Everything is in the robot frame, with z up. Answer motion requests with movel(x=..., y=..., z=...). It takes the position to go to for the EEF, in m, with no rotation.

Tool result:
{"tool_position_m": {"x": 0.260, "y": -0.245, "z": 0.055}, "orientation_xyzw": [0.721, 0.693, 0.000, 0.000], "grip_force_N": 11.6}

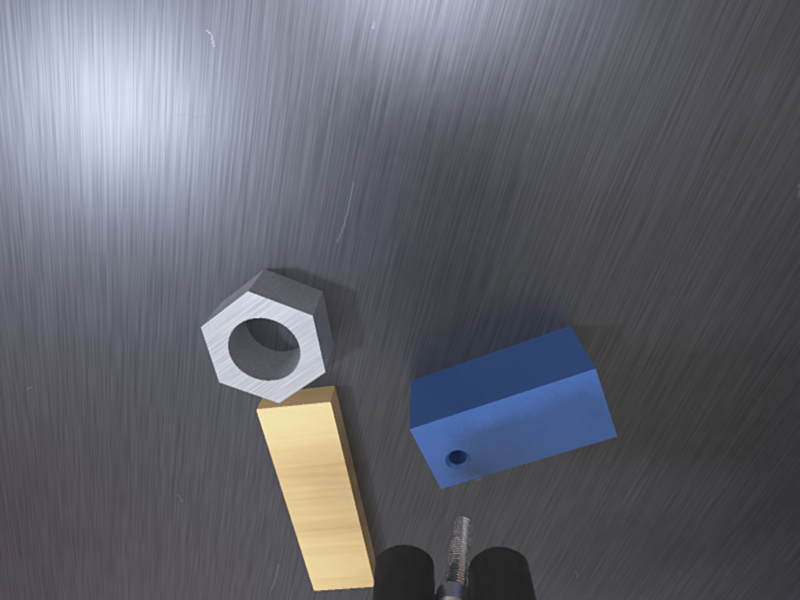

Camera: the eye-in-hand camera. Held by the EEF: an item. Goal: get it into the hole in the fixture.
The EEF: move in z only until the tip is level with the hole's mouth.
movel(x=0.260, y=-0.245, z=0.034)
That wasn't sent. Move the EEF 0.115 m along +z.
movel(x=0.260, y=-0.245, z=0.170)
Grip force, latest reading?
11.6 N
